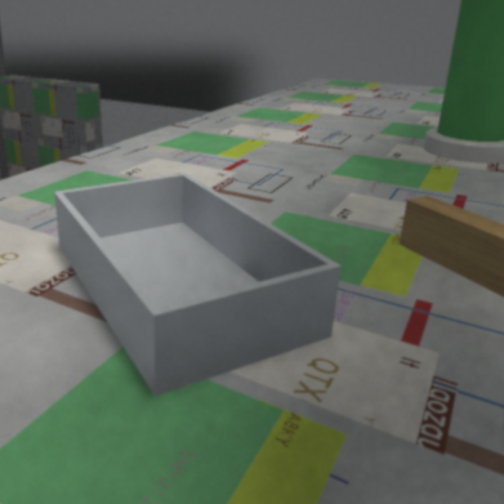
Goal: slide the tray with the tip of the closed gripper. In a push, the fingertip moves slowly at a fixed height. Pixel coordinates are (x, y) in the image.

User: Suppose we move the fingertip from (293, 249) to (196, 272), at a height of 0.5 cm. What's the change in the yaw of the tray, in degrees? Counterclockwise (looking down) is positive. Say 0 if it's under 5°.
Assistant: 0

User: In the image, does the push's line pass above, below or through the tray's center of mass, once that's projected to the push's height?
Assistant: Through it

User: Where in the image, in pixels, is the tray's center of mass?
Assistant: (174, 264)
